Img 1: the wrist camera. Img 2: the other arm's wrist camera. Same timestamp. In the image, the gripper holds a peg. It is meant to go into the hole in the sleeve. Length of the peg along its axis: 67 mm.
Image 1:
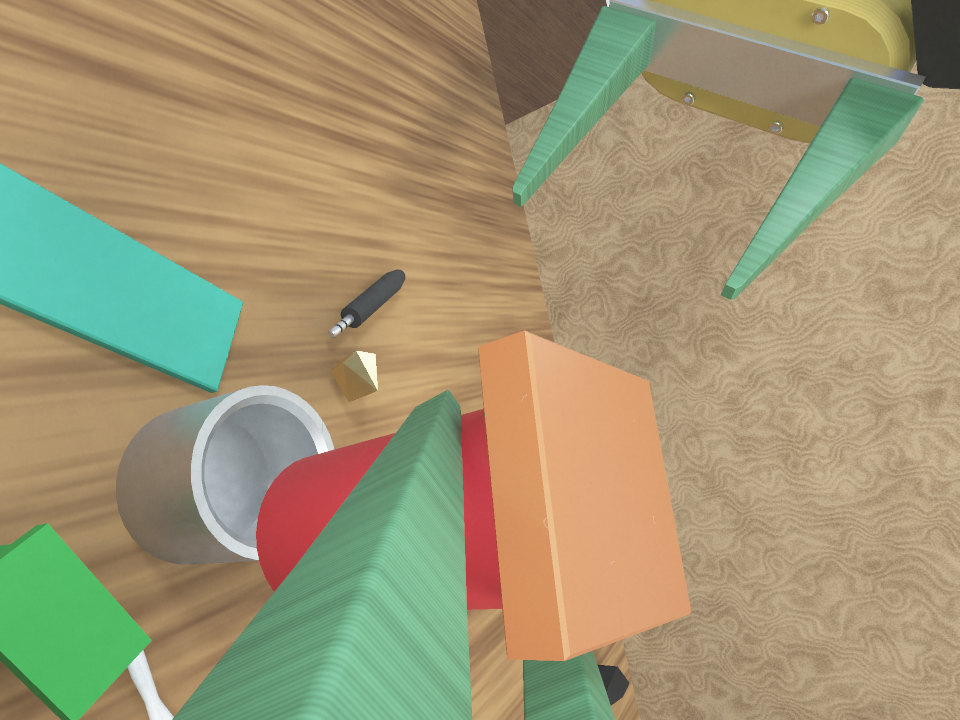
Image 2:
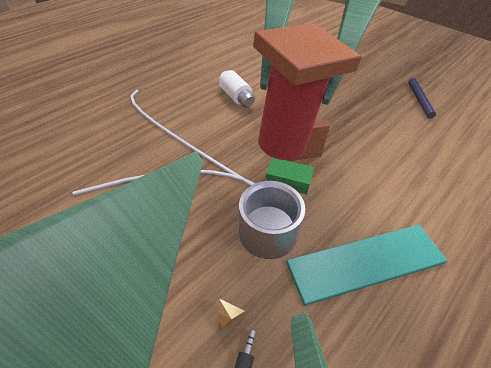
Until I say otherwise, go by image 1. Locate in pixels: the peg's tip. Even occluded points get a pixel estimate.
(319, 532)

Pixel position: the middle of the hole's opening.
(272, 469)

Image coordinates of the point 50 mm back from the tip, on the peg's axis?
(520, 501)

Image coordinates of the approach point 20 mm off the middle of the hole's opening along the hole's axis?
(325, 460)

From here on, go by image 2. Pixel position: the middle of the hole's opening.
(272, 205)

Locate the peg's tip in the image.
(281, 145)

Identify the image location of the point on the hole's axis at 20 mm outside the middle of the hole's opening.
(274, 186)

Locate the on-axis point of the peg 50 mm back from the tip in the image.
(299, 74)

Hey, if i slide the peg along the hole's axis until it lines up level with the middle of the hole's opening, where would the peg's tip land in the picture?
(276, 181)

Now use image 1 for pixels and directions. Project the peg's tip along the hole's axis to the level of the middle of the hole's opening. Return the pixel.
(217, 541)

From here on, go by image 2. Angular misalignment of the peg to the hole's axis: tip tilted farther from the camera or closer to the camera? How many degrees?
Closer, 1°

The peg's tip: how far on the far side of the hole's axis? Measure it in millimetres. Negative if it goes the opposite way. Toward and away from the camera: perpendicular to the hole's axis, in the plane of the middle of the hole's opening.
23

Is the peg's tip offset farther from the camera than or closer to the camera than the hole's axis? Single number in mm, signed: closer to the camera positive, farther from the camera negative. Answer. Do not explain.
-23

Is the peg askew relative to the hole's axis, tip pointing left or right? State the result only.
Left

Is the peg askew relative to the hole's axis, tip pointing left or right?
Left
